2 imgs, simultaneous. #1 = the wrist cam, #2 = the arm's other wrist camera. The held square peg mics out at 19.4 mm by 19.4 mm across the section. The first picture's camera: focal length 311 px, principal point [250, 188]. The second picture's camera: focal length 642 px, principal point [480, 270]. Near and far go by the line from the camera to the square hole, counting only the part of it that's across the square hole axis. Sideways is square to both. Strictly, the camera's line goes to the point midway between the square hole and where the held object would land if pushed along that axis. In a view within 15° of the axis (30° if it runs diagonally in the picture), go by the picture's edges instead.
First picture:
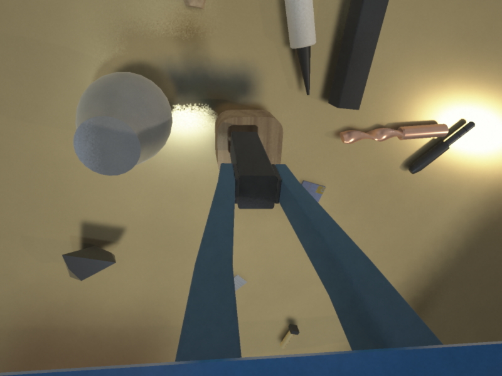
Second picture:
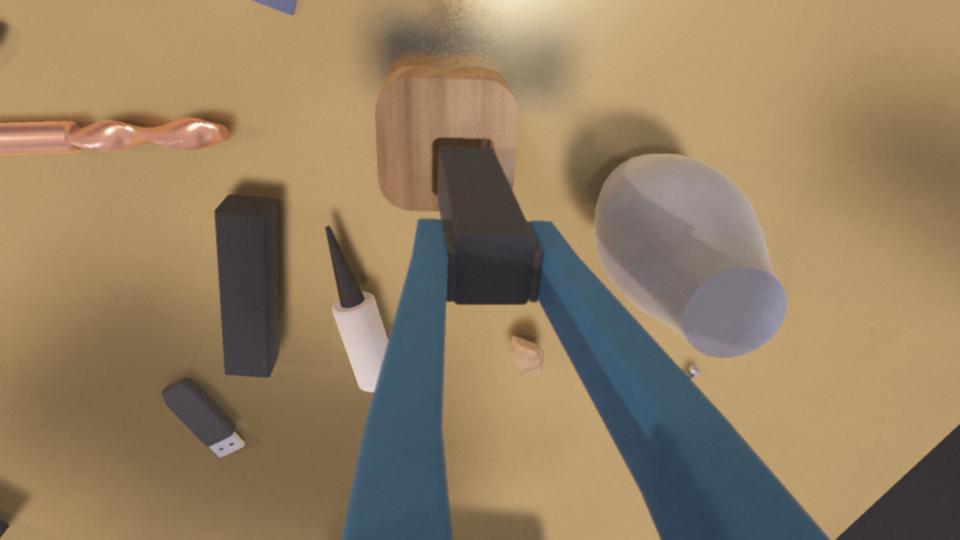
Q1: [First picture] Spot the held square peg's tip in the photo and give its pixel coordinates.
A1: [243, 144]
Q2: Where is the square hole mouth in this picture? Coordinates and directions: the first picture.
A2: [242, 139]
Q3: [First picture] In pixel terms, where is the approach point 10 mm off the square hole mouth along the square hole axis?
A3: [244, 144]
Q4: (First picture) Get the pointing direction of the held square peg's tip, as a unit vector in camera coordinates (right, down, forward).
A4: [-0.11, -0.45, 0.88]
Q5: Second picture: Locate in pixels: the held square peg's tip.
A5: [465, 173]
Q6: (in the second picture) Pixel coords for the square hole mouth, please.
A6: [463, 168]
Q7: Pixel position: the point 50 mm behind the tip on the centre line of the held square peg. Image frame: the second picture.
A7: [482, 230]
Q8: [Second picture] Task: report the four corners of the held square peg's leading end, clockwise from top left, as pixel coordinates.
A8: [439, 145], [494, 147], [490, 200], [437, 199]
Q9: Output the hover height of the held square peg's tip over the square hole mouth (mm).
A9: 9 mm
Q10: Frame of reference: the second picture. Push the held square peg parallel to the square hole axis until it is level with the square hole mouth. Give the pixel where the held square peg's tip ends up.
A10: [464, 166]
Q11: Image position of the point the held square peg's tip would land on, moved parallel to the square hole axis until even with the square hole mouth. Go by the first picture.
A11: [242, 140]
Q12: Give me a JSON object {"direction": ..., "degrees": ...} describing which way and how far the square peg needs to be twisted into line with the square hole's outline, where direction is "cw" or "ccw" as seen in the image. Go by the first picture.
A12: {"direction": "ccw", "degrees": 2}
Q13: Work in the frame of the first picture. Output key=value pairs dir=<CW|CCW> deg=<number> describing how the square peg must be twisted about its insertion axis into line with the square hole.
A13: dir=CCW deg=2
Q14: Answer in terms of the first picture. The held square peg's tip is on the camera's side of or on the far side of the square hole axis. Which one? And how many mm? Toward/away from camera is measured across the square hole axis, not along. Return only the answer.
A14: far side, 1 mm
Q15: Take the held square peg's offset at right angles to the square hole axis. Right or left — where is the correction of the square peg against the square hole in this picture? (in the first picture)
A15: Right
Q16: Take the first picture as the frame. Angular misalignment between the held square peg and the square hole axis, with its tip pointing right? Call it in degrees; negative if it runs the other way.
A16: 3
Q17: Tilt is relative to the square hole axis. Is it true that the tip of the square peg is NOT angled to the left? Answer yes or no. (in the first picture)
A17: yes
